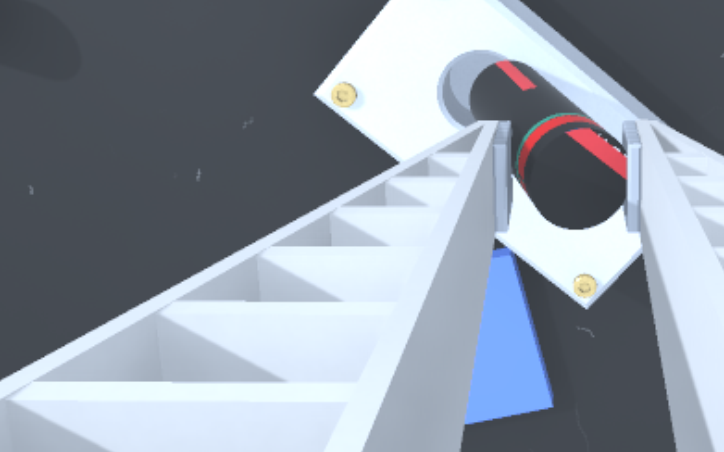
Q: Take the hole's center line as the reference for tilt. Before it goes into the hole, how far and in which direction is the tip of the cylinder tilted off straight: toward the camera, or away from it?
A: 6.1° away from the camera

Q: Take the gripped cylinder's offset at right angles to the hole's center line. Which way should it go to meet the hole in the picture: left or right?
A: Left

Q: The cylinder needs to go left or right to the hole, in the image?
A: Left

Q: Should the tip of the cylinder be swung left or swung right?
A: It should be swung right.

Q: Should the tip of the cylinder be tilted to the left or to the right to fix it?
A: The tip should be tilted to the right.
